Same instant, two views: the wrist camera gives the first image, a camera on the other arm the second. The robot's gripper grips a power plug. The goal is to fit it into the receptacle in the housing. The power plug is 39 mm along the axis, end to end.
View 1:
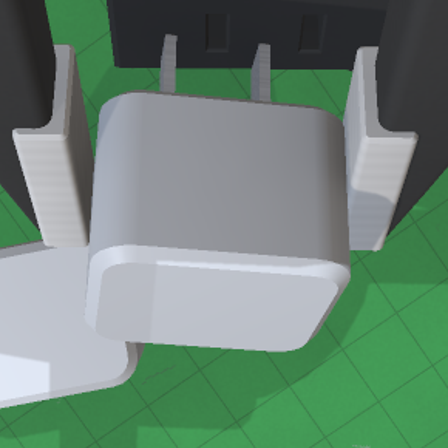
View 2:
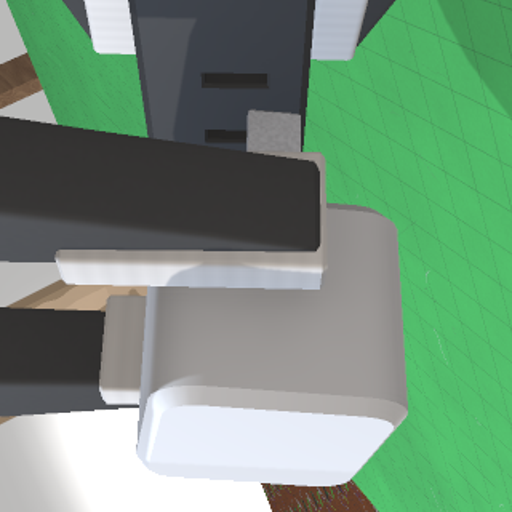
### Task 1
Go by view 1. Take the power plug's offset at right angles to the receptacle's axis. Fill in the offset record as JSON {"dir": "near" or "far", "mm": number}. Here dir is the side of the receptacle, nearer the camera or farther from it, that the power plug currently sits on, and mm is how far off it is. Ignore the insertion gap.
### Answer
{"dir": "far", "mm": 3.5}

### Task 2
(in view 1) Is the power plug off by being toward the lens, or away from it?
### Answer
Away from the lens, 3.5 mm.

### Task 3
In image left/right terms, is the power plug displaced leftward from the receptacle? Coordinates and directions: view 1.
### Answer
Yes

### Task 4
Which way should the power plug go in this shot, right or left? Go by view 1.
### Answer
It should go right.

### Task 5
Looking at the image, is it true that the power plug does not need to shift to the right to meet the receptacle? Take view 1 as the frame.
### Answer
No

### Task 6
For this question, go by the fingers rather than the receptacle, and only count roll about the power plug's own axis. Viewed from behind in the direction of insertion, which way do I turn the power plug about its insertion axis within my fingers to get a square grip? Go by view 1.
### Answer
Anticlockwise

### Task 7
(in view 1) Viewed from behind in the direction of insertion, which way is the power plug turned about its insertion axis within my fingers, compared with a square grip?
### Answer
Clockwise

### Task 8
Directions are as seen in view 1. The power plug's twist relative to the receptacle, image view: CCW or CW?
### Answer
CW
